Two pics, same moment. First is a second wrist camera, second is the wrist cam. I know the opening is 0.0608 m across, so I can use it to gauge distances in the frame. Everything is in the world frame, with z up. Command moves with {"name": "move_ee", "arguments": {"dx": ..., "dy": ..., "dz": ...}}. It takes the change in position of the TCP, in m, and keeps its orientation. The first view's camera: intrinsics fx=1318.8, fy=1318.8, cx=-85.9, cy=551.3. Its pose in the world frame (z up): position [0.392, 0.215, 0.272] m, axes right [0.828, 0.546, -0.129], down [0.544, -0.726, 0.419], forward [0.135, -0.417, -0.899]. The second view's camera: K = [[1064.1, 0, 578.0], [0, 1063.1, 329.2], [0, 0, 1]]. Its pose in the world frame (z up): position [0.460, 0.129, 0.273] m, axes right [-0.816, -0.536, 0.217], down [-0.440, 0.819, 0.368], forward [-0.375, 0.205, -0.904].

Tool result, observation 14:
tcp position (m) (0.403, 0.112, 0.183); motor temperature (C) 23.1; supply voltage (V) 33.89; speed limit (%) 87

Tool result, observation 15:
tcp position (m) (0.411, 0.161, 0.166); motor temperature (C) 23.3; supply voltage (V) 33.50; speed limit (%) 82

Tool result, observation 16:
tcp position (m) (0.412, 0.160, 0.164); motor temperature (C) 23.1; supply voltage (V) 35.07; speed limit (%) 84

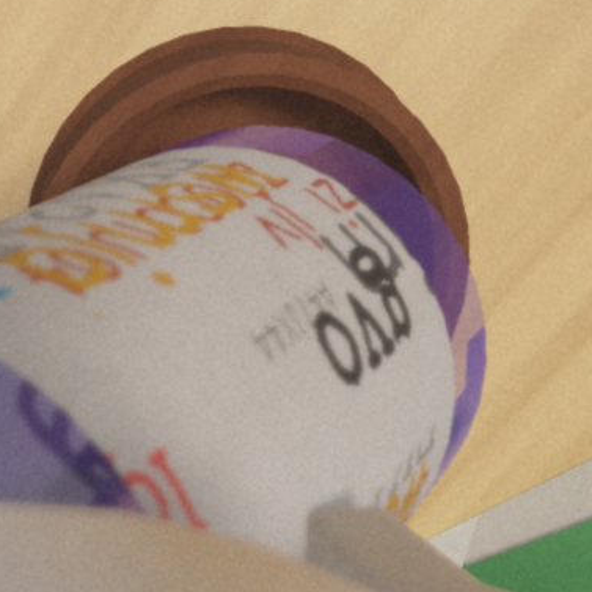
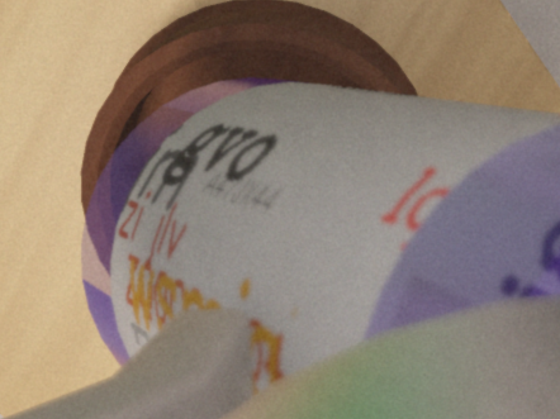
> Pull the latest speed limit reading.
84%
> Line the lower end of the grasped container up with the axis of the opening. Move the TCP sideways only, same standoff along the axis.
{"name": "move_ee", "arguments": {"dx": 0.000, "dy": 0.000, "dz": 0.000}}
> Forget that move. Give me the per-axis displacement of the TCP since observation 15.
(0.001, -0.001, -0.002)
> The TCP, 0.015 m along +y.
{"name": "move_ee", "arguments": {"dx": 0.000, "dy": 0.015, "dz": 0.000}}
